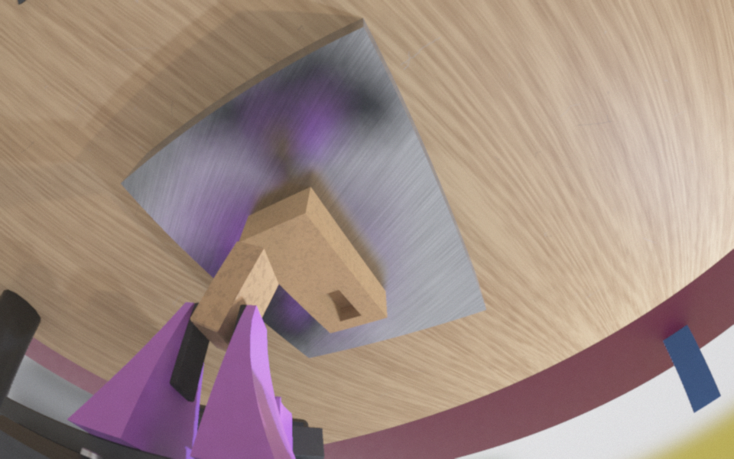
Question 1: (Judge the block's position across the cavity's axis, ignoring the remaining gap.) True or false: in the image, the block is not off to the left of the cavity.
False

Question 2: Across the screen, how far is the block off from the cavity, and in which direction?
30 mm to the left

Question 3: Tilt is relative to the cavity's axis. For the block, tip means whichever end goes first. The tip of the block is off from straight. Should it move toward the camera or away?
away

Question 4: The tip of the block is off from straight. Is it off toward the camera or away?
toward

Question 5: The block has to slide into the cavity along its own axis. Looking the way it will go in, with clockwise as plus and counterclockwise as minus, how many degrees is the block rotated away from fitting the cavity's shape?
+25°

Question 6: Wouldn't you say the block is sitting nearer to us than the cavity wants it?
Yes

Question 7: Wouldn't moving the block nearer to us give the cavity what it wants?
No

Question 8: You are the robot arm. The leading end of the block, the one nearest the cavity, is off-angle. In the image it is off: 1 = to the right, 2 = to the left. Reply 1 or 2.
1
